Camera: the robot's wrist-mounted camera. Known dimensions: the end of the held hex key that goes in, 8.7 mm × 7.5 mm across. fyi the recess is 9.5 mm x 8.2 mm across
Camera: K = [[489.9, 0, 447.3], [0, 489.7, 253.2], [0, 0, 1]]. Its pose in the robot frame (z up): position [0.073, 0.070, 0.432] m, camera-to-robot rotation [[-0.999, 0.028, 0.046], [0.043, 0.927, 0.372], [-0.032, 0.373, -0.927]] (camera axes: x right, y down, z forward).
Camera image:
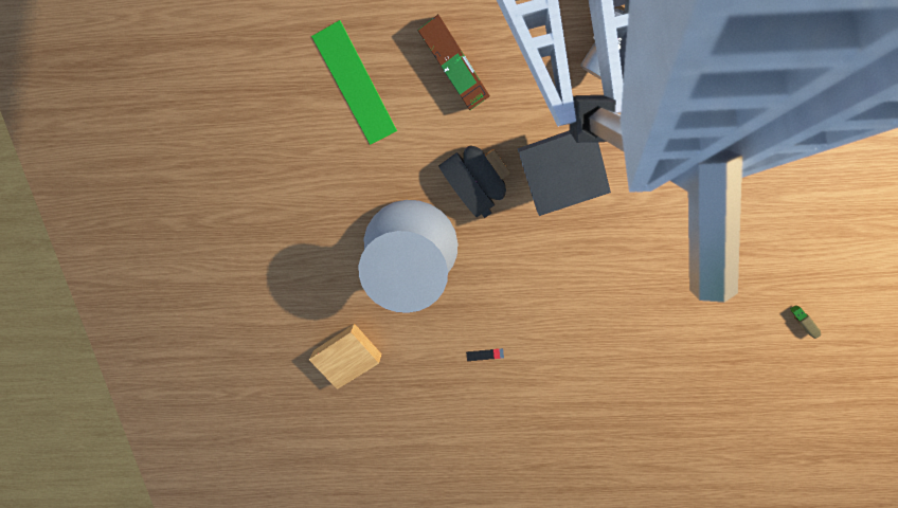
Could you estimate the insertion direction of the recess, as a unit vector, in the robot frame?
[-0.11, 0.01, -0.99]
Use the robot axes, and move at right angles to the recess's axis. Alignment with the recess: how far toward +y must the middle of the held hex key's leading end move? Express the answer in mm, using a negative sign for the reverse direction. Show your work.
Move to the right ≈ -1.1 mm, along [-0.99, 0.04, 0.11]
Move toward the bottom of the picture ≈ 0.5 mm, along [0.04, 1.00, 0.01]
y: -1.1 × 0.04 + 0.5 × 1.0 = 0.5 mm
=> +0.5
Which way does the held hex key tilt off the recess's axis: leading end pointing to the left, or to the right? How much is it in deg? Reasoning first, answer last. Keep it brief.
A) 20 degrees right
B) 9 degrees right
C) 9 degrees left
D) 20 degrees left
Leading end at (601, 121)
50 mm back along its center line: (671, 158)
If it were straight, that would be at (635, 147)
The difference has a component of 38.5 px to the right
At about 4.85 px/mm, that's 38.5 / 4.85 = 7.9 mm
Its tail end leans asin(7.9 / 50) = 9° that way, so its leading end points to the left
=> C
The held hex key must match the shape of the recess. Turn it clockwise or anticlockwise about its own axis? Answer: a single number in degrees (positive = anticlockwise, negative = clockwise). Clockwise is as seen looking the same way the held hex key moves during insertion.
-9
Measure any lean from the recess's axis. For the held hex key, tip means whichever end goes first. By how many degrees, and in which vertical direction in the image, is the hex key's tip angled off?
2° up
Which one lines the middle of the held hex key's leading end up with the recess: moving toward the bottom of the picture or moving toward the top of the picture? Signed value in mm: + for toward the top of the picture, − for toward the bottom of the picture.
-0.5
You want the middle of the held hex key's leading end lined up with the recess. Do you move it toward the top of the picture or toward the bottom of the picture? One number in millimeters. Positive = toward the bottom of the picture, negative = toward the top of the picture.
+0.5
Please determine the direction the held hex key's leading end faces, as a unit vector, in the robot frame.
[0.05, -0.04, -1.00]
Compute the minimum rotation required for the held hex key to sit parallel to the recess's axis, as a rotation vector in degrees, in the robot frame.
[3, 9, 0]
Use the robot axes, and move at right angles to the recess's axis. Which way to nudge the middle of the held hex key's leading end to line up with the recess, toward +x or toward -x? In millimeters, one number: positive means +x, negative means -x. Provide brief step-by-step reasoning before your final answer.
Move to the right ≈ -1.1 mm, along [-0.99, 0.04, 0.11]
Move toward the bottom of the picture ≈ 0.5 mm, along [0.04, 1.00, 0.01]
x: -1.1 × -0.99 + 0.5 × 0.04 = 1.1 mm
=> +1.1
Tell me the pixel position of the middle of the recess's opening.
(596, 122)
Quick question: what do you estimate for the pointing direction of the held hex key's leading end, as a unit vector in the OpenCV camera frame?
[-0.02, -0.40, 0.91]
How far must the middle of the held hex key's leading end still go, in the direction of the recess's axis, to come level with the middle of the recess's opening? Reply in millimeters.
Can't tell exactly when looking along the axis: probably 0 to 16 mm. A side view would help.
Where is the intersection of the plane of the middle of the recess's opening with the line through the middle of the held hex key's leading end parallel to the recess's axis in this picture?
(600, 120)
